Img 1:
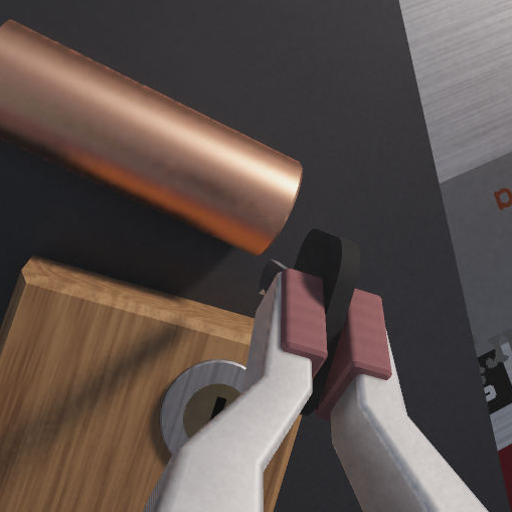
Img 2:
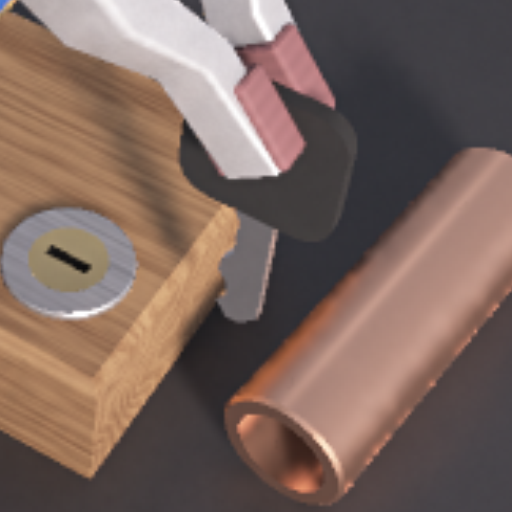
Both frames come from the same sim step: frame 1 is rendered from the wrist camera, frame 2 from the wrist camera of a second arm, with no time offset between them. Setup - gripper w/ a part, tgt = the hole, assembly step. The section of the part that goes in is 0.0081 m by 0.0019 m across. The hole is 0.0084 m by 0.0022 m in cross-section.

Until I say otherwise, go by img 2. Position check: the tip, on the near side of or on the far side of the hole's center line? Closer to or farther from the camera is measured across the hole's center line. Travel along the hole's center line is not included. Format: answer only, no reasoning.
near side
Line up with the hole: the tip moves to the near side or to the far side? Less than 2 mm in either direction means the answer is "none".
far side
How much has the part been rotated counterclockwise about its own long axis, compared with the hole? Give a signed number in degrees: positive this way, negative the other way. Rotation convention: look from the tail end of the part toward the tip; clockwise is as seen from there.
0
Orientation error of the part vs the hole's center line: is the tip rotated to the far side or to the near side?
near side
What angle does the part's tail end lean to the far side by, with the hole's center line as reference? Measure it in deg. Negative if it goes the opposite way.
2
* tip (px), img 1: [265, 276]
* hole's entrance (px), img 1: [216, 417]
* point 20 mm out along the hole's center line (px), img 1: [231, 451]
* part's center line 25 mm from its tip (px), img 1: [290, 298]
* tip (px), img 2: [234, 315]
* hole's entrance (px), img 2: [68, 259]
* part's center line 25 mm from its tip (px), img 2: [252, 218]
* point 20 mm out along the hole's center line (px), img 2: [72, 186]
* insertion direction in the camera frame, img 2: [-0.07, 0.61, 0.79]
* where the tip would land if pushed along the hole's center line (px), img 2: [230, 339]
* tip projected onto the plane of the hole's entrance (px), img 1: [258, 272]
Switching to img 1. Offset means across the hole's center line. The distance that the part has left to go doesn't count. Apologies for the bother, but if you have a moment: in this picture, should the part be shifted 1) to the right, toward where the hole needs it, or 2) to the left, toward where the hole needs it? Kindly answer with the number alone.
2
